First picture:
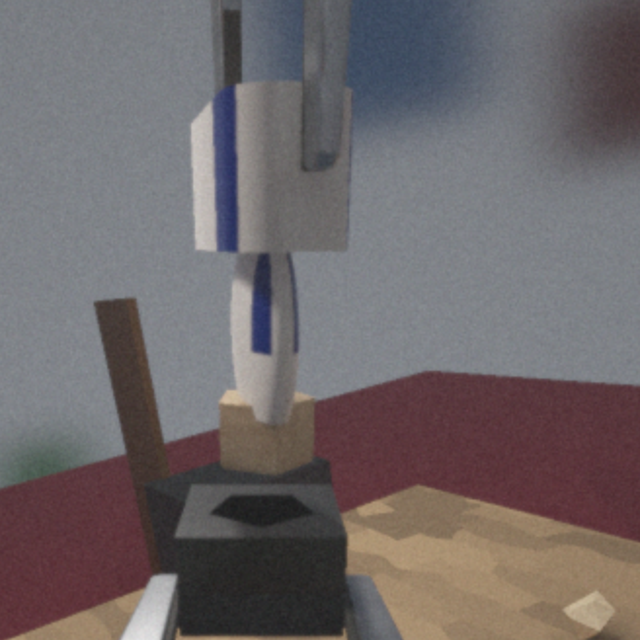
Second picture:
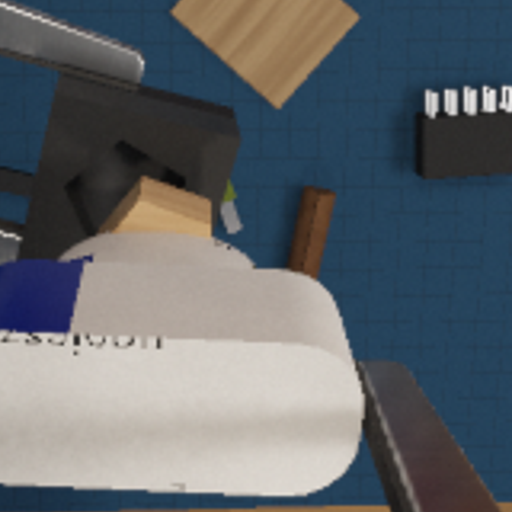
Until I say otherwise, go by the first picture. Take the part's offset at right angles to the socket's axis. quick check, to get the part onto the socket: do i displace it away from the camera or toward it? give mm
toward the camera, 6.9 mm
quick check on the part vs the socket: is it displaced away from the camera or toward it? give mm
away from the camera, 6.9 mm
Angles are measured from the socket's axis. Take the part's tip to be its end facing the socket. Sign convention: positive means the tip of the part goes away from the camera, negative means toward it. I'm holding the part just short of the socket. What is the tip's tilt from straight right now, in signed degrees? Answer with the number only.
2
